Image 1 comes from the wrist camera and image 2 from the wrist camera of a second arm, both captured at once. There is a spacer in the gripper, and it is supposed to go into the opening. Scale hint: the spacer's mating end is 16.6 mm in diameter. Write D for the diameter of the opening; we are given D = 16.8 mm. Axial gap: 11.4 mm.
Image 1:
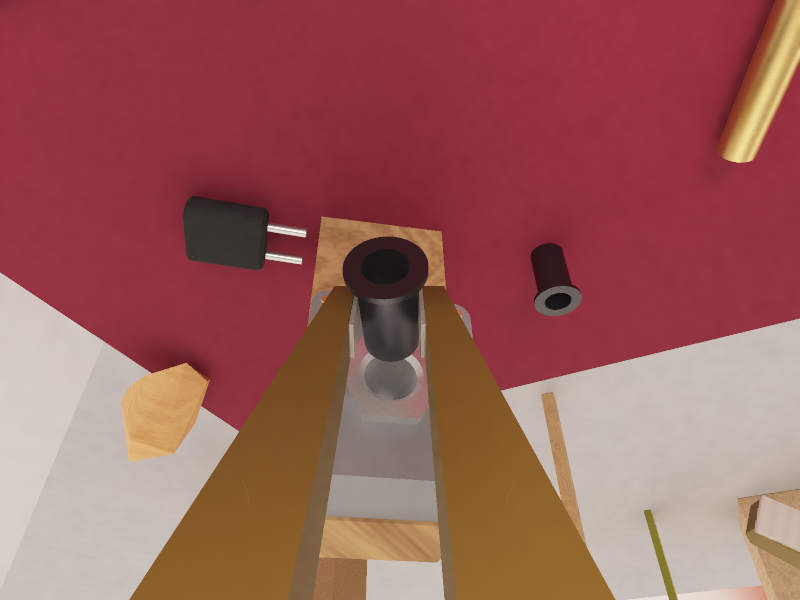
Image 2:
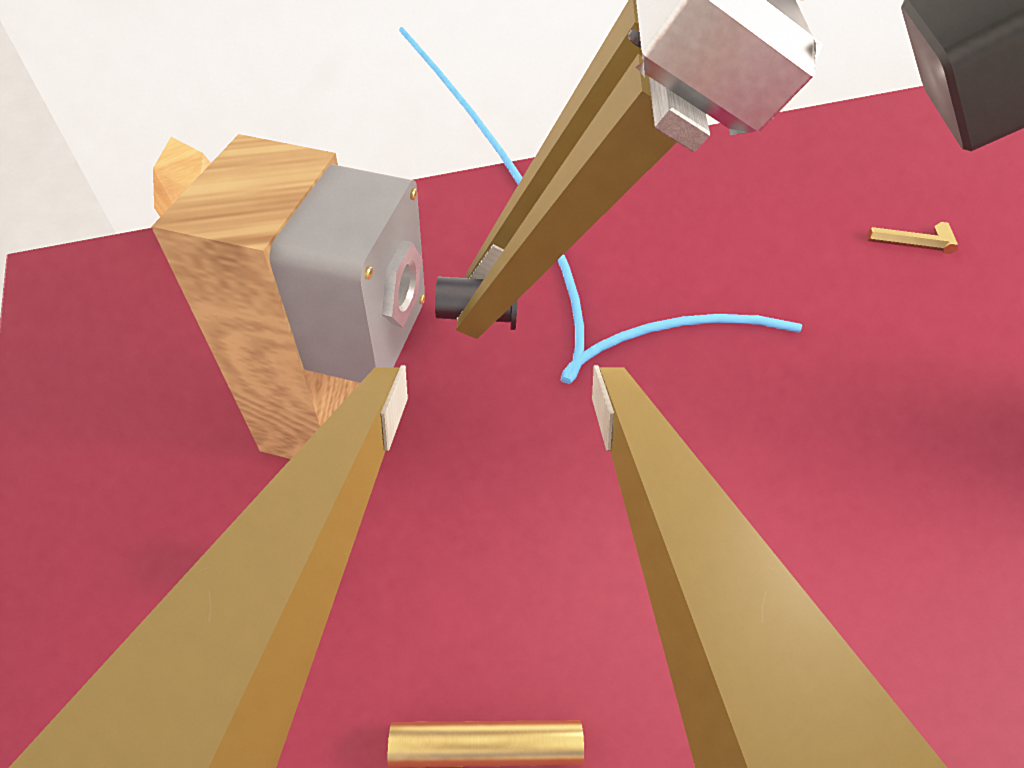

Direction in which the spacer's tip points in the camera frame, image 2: [-1.00, -0.05, -0.02]
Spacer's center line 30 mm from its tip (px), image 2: [512, 301]
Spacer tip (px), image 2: [437, 297]
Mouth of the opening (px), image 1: [391, 373]
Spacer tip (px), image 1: [391, 338]
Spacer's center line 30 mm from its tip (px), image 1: [385, 271]
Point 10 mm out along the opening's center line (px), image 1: [397, 355]
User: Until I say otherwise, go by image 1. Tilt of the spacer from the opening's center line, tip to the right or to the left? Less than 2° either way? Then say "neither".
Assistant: Right
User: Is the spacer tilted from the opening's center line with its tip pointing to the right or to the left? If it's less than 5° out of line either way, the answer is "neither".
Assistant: Right
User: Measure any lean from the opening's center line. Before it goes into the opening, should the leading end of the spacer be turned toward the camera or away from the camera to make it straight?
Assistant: toward
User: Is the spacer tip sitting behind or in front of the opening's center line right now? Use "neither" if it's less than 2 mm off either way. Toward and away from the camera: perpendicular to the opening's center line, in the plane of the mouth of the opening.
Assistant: Behind
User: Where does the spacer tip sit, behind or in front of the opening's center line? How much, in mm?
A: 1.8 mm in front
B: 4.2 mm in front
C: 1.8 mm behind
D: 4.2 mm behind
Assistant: D
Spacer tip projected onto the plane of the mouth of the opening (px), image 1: [386, 360]
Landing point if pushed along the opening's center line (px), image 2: [409, 291]
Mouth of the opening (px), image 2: [407, 286]
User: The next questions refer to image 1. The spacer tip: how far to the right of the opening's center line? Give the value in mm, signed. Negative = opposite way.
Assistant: -2.9
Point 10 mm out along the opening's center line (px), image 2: [431, 291]
